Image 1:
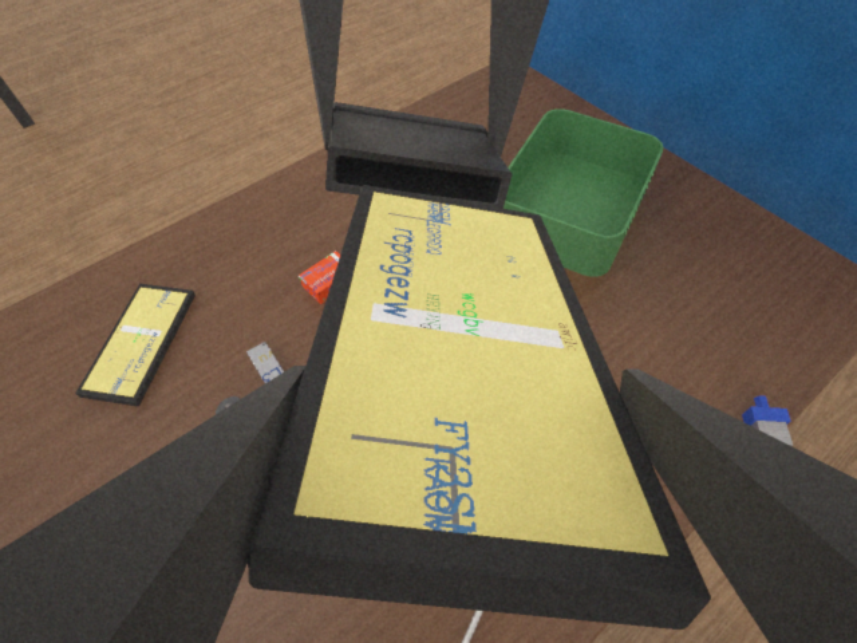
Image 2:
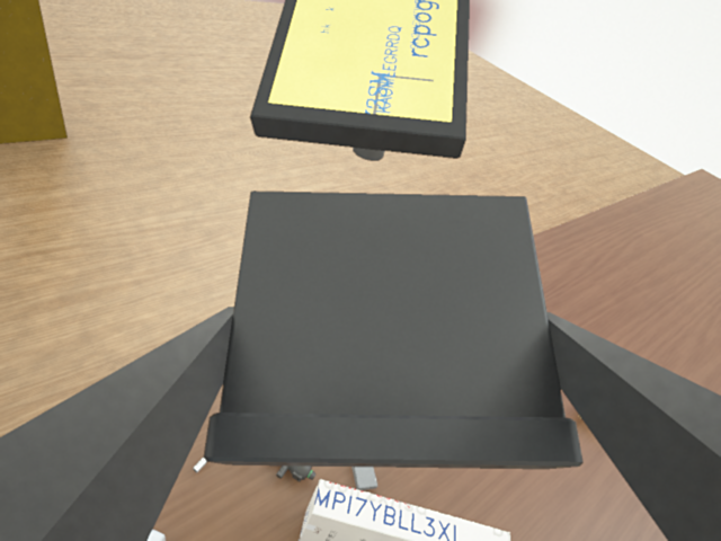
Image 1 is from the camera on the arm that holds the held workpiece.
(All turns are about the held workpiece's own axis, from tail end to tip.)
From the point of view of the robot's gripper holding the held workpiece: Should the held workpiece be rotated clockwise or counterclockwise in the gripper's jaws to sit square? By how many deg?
9° counterclockwise
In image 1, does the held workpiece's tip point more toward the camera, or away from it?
Away
